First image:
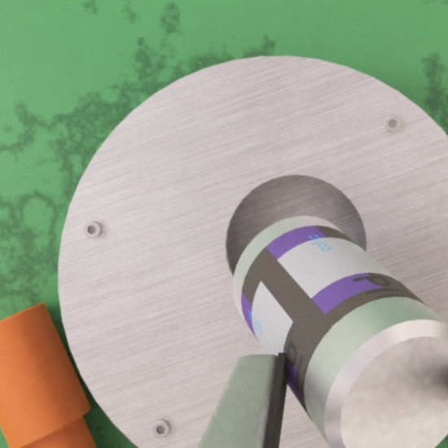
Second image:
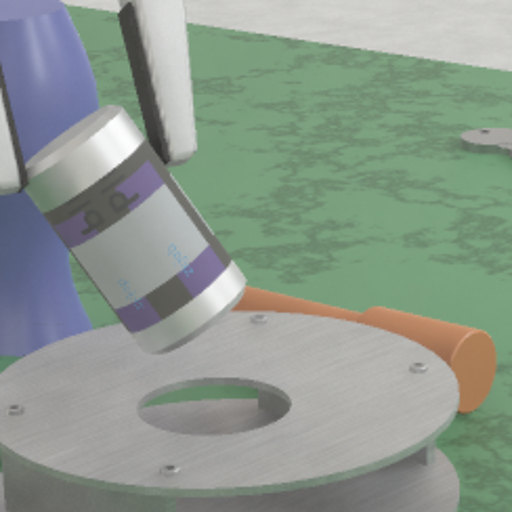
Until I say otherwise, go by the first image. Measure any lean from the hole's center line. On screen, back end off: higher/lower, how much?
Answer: Lower, 17°
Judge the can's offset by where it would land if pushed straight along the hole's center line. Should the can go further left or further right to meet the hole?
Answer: left
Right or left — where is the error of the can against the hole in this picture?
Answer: Right
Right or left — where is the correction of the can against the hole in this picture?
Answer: Left
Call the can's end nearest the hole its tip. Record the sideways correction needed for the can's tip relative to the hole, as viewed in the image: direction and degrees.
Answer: Right, 27°
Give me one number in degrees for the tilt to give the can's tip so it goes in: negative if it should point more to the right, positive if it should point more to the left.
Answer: -27°
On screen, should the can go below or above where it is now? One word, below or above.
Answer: above
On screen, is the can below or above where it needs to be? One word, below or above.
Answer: below
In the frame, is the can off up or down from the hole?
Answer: down
